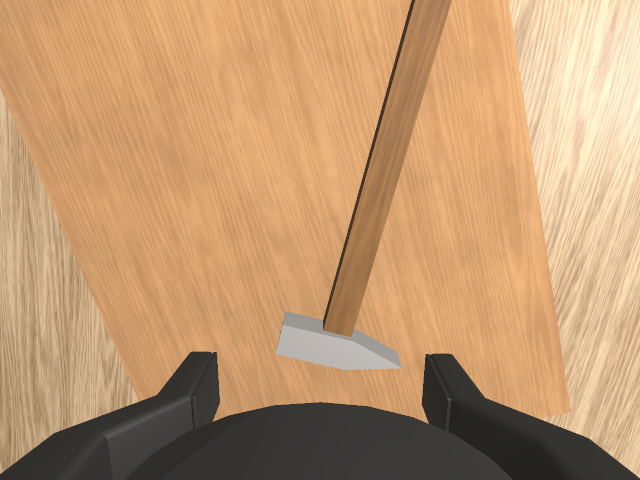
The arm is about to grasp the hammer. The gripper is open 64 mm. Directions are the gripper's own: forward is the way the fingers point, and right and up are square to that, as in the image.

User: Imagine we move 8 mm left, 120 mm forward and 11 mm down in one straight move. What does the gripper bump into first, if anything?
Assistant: Nothing

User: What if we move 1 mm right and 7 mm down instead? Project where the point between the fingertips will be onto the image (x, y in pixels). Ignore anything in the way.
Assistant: (323, 396)

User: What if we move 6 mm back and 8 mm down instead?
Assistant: (320, 414)
